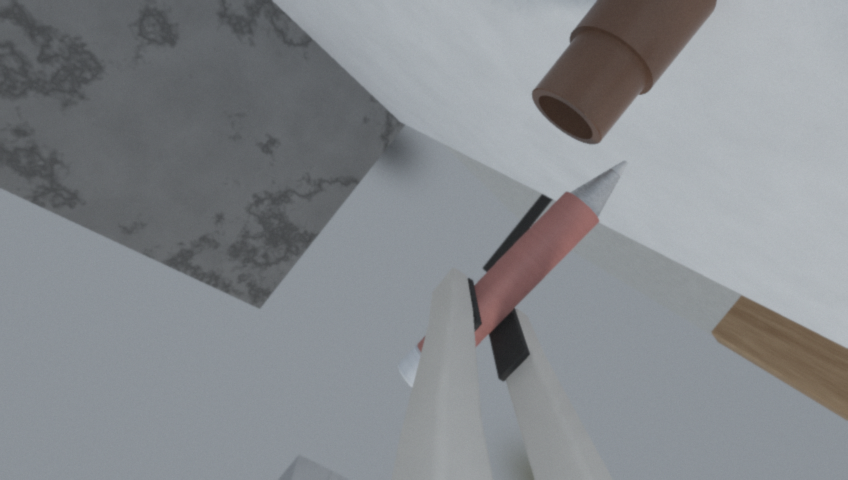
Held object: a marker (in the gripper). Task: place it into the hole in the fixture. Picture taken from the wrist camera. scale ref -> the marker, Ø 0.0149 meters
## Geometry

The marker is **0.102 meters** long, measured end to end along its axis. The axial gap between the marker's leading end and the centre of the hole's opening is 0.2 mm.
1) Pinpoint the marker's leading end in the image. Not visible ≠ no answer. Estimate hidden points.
[625, 161]
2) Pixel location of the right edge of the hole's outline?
[591, 137]
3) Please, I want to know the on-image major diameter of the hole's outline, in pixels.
66 px
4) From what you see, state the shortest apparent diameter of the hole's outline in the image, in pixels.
22 px
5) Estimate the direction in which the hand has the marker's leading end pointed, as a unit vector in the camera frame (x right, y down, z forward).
[0.69, -0.72, -0.06]
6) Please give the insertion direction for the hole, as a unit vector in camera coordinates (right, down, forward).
[0.62, -0.78, -0.03]
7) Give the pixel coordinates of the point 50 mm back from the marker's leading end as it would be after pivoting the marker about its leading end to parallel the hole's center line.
[530, 279]
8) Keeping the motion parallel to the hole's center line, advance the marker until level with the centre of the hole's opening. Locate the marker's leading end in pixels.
[626, 161]
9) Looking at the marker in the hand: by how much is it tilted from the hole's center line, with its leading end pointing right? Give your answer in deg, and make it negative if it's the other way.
+5
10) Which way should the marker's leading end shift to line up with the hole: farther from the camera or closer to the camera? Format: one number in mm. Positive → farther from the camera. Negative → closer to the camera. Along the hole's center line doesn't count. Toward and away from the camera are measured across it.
+0.9
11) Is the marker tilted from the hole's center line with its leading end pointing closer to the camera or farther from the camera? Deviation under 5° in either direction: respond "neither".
neither
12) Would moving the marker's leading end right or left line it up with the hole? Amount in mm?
left, 24.9 mm
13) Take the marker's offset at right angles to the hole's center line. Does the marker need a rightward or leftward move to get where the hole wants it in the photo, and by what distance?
Leftward, 24.9 mm
